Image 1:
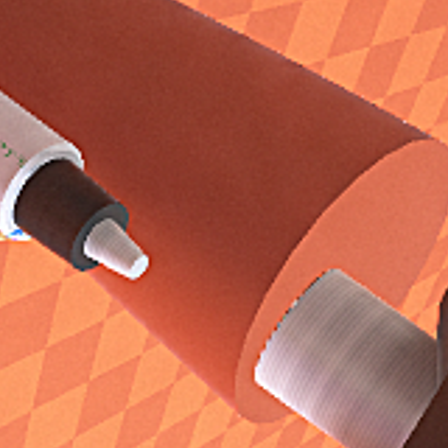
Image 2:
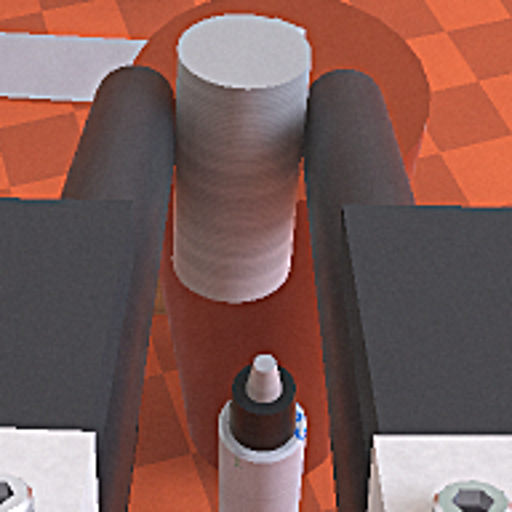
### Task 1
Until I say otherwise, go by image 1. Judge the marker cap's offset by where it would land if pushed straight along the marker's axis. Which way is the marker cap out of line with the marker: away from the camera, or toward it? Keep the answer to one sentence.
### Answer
It is out of line away from the camera.
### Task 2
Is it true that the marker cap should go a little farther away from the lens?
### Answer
No
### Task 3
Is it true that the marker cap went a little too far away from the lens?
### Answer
Yes
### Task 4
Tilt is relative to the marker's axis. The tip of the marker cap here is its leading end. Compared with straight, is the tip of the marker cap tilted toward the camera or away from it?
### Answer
The tip is tilted 9° toward the camera.
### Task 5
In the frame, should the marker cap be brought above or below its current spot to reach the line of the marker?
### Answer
Below
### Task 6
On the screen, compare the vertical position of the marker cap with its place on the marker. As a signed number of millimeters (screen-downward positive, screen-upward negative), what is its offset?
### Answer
-5.4 mm
